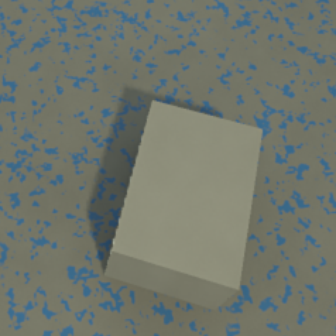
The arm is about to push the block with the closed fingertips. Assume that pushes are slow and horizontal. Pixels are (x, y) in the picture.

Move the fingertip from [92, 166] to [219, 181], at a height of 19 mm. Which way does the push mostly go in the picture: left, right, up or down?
right

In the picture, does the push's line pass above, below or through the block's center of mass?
Above it

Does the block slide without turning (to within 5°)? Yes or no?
No
